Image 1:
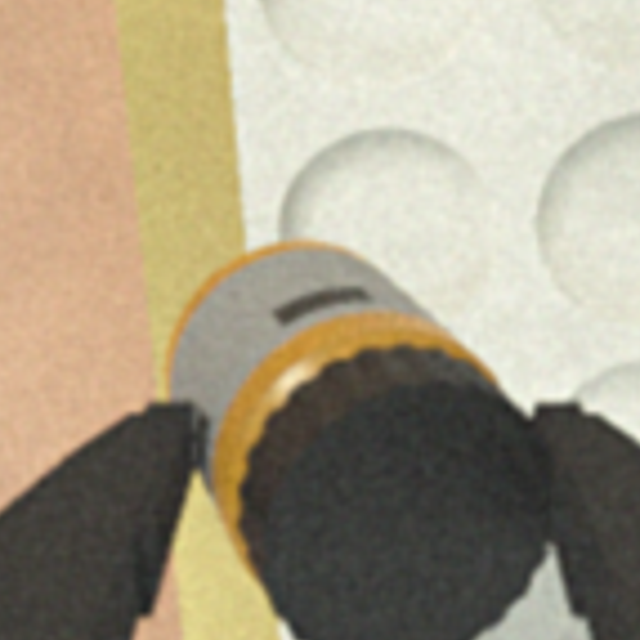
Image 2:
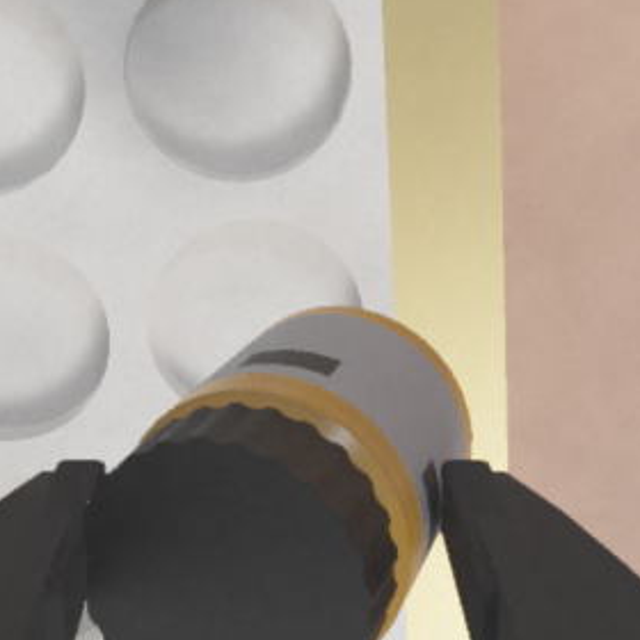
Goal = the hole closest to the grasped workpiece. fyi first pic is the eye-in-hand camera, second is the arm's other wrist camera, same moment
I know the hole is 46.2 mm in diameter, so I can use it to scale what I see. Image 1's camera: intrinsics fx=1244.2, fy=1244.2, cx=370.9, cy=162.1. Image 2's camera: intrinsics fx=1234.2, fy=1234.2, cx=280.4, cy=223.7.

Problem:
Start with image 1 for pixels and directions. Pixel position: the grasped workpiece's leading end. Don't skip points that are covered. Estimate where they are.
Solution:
[288, 357]
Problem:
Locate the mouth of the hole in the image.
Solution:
[387, 236]
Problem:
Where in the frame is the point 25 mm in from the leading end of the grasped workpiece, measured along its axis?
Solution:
[336, 422]
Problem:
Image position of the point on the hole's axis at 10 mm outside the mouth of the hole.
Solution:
[387, 250]
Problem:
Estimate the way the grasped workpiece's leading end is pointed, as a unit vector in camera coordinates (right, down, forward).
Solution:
[-0.34, -0.23, 0.91]
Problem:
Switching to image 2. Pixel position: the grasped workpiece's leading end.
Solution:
[350, 423]
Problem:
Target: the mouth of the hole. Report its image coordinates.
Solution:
[255, 325]
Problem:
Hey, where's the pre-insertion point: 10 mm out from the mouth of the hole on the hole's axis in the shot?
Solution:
[254, 340]
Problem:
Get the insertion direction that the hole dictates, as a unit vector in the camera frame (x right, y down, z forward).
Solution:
[0.00, -0.23, 0.97]
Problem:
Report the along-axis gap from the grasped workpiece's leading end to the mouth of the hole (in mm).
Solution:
59
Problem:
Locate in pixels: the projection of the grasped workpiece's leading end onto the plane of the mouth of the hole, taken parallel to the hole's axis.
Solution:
[335, 313]
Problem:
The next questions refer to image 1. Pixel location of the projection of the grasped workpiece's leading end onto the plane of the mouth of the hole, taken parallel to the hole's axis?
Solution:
[306, 248]
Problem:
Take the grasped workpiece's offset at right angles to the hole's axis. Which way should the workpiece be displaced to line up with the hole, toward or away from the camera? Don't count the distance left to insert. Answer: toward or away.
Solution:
toward
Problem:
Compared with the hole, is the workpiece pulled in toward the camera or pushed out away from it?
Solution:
Pushed out
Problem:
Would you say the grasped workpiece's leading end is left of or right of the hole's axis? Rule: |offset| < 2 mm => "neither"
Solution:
Left
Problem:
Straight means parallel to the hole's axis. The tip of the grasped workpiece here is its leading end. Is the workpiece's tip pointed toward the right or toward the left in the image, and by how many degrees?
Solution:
Toward the left, 20°
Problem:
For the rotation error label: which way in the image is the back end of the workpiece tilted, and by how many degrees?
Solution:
Right, 20°
